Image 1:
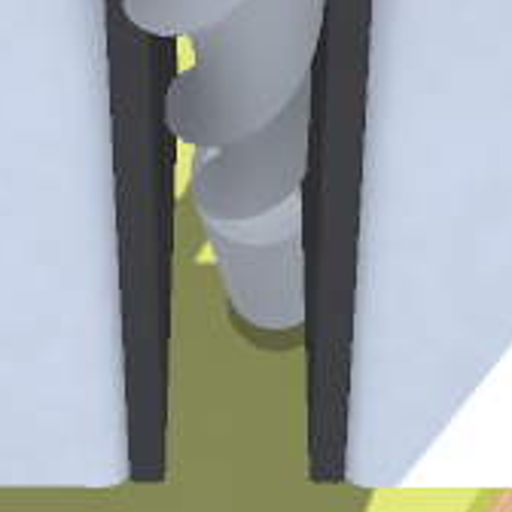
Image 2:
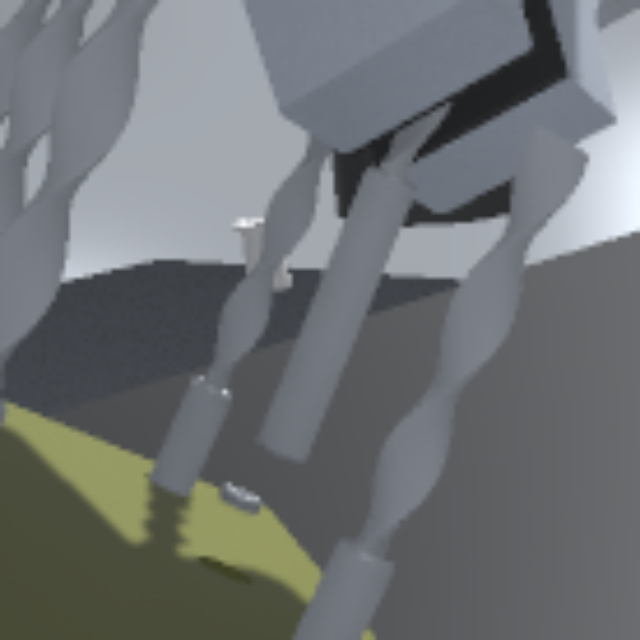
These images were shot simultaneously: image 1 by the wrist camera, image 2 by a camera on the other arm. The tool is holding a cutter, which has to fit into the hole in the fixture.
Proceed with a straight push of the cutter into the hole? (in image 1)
Yes. It's lined up and straight, so guide it straight in.
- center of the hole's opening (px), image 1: (278, 297)
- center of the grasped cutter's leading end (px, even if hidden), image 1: (276, 279)
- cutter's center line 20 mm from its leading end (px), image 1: (260, 192)
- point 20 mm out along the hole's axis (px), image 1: (277, 246)
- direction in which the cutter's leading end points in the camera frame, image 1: [0.05, -0.10, 0.99]
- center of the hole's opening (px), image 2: (225, 569)
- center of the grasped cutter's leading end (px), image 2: (279, 455)
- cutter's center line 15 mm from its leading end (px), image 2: (352, 275)
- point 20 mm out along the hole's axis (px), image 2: (329, 341)
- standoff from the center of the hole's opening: 10.2 mm
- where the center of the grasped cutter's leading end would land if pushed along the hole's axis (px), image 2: (226, 570)
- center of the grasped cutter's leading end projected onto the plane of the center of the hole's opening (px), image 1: (276, 302)

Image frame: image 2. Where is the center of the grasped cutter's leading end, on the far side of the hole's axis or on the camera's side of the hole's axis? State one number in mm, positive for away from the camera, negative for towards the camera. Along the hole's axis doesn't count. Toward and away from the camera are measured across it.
-0.2

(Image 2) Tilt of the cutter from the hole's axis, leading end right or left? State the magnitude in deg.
2 degrees right

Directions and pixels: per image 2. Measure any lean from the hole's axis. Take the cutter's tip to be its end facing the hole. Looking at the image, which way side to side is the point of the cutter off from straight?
Right
